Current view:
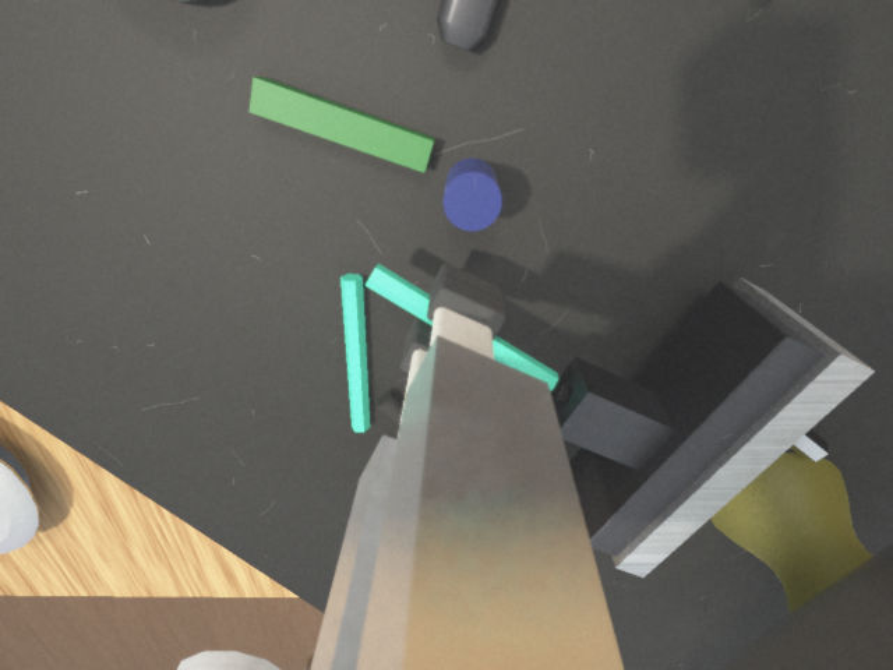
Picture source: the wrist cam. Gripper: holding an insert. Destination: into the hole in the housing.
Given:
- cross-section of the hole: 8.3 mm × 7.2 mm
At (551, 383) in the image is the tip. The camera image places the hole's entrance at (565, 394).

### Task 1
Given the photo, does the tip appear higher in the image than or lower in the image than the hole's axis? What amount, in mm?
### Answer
Higher, 1.6 mm
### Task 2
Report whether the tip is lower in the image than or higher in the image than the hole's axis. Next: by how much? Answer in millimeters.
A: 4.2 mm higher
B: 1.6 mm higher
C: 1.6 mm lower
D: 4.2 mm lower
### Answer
B
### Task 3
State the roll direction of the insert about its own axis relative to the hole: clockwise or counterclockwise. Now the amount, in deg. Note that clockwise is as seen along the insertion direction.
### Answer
Unclear from this view: probably between 4 deg clockwise and 24 deg counterclockwise. A closer look or another angle would help.
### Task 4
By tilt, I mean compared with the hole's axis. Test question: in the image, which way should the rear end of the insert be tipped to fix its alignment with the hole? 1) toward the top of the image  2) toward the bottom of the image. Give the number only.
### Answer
2
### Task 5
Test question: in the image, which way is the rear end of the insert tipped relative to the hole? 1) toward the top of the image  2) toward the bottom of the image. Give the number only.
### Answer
1
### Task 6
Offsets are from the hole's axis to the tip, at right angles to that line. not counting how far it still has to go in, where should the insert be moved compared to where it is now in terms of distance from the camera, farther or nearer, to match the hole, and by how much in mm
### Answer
nearer, 3.5 mm
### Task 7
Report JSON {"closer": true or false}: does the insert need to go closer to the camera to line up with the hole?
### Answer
{"closer": true}
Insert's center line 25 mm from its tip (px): (484, 342)
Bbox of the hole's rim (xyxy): [557, 382, 572, 407]
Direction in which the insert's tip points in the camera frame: [0.84, 0.50, 0.18]
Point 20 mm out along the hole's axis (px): (507, 369)
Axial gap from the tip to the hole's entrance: 4.0 mm
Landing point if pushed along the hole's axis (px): (562, 388)
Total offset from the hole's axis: 3.9 mm
